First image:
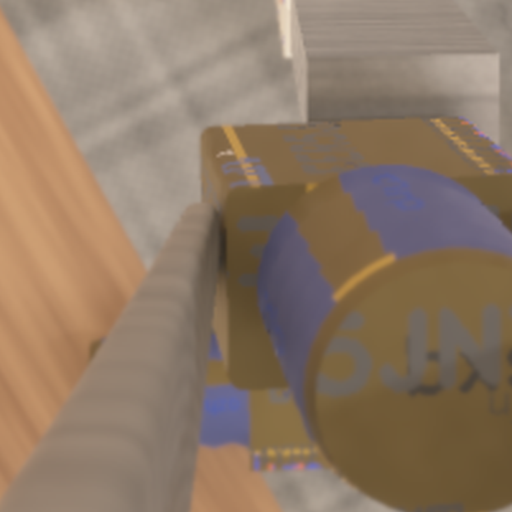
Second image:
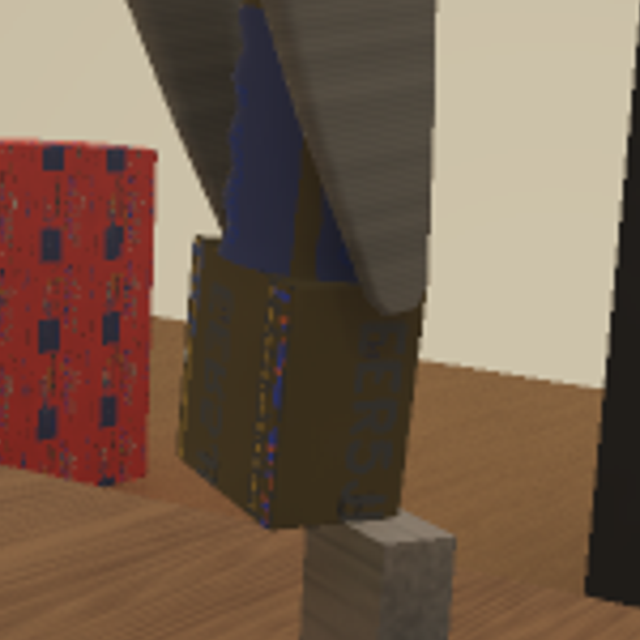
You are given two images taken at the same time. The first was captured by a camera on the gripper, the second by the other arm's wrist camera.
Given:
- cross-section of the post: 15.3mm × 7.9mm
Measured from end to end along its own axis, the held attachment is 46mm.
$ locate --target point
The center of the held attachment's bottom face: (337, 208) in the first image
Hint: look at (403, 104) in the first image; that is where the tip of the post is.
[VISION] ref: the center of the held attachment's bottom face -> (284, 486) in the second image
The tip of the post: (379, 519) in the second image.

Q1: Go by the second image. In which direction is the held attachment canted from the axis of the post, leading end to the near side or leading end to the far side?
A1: far side
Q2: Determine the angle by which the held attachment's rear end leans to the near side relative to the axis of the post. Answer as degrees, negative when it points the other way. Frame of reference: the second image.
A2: 5
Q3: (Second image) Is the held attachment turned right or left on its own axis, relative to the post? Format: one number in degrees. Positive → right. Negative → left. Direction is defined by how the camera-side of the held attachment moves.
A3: 0
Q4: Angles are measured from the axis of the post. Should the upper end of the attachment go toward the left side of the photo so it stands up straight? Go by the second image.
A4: Yes
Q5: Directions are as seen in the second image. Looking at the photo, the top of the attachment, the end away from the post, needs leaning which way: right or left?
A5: left
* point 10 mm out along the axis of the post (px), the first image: (414, 128)
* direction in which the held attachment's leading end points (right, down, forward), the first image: [-0.17, -0.12, 0.98]
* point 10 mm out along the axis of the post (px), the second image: (386, 418)
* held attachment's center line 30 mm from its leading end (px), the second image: (316, 177)
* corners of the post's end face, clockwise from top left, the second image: (307, 502), (376, 496), (456, 536), (384, 544)
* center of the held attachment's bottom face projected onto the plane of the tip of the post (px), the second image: (283, 511)
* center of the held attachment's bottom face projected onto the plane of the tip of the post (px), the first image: (336, 201)
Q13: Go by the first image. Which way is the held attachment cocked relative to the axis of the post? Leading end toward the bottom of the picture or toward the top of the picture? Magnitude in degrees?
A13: 0°
